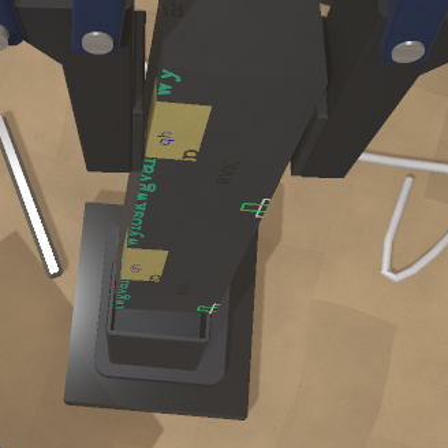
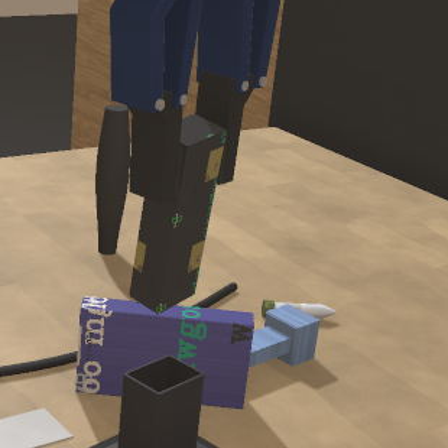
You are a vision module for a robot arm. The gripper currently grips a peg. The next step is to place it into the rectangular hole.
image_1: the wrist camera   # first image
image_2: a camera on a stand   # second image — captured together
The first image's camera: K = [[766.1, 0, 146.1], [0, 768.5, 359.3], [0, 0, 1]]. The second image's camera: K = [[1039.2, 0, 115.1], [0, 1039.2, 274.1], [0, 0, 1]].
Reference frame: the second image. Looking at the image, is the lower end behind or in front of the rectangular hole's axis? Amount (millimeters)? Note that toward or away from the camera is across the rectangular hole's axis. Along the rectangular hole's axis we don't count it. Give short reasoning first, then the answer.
The second image: lower end at [162, 295], rectangular hole at [164, 373]
The first image: lower end at [165, 279], rectangular hole at [160, 300]
Let g be the gap along the axis, d the offset away from the second image's camera, and s the offset to the right in the second image
s ≈ -4.9 mm
In the second image it looks 39.3 mm out along the axis: 0.87 g + 0.49 d = 39.3
In the first image it looks 6.2 mm out along the axis: 0.29 g - 0.68 d + 0.68 s = 6.2
Solving: g = 42.8 mm, d = 4.2 mm
Answer: 4.2 mm behind
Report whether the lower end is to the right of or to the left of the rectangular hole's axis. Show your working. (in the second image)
Lower end at [162, 295], rectangular hole at [164, 373]
Gap along the axis ≈ 42.7 mm
Pushed straight in, it lands at [155, 368]
Its miss has a component of 9.4 px to the left
Scale that way ≈ 1.92 px/mm
Offset = 9.4 / 1.92 = 4.9 mm
Answer: left
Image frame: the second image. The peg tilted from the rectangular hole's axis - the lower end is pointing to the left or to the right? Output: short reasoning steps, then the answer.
Lower end at [162, 295]
50 mm back along its center line: [176, 210]
If it were straight, that would be at [170, 202]
The difference has a component of 7.0 px to the right
At about 2.07 px/mm, that's 7.0 / 2.07 = 3.4 mm
Its top leans asin(3.4 / 50) = 4° that way, so its lower end points to the left
Answer: left
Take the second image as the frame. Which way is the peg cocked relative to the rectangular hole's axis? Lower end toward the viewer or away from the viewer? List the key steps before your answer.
If it were straight, the peg would be seen about 65° from end-on
It's seen about 55° from end-on
Its top leans 65 - 55 = 10° toward the viewer, so its lower end points away from the viewer
Answer: away
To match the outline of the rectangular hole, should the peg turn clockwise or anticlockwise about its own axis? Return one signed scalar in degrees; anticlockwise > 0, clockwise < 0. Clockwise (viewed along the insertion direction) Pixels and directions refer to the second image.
-4
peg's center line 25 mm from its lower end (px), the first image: [179, 234]
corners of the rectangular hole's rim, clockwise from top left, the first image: [116, 263], [209, 271], [205, 338], [110, 330]
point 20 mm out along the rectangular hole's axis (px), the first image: [163, 282]
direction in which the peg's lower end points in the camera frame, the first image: [-0.12, 0.36, 0.92]
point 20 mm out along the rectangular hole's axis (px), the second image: [167, 339]
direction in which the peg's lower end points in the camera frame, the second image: [-0.12, 0.82, 0.56]
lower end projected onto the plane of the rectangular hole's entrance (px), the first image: [159, 319]
